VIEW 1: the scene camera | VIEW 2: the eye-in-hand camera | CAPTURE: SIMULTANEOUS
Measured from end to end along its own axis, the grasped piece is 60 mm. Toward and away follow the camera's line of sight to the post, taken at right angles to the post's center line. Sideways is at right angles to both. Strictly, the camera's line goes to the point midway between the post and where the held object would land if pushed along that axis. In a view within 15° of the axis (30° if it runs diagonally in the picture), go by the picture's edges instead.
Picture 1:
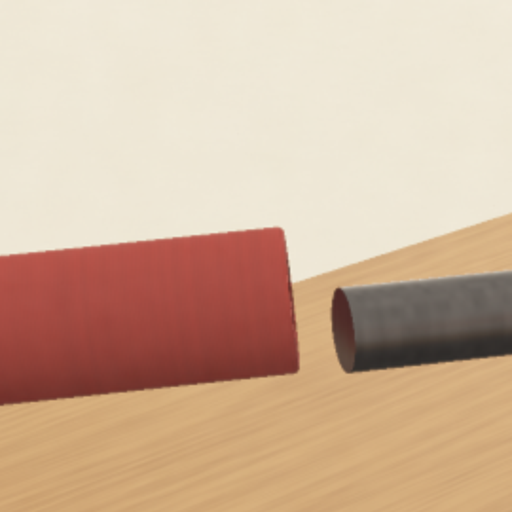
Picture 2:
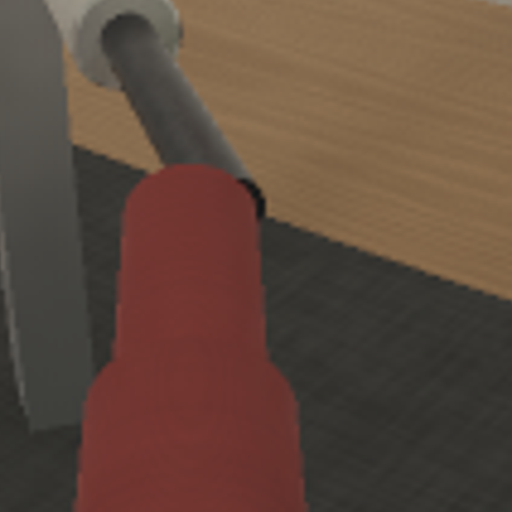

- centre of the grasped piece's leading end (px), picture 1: (291,299)
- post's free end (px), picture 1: (343,330)
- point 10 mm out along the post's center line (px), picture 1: (210,344)
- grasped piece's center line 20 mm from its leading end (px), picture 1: (22,328)
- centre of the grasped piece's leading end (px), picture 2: (190,218)
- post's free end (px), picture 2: (229,210)
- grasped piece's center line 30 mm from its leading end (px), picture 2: (190,473)
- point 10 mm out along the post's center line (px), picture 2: (265,269)
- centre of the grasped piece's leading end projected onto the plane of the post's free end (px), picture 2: (182,203)
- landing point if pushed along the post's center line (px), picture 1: (327,296)
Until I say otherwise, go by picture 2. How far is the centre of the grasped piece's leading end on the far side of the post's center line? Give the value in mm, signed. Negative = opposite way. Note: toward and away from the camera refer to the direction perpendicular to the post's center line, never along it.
-3.1
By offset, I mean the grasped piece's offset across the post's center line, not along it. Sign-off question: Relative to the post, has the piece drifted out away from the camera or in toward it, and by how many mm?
In toward the camera, 3.1 mm
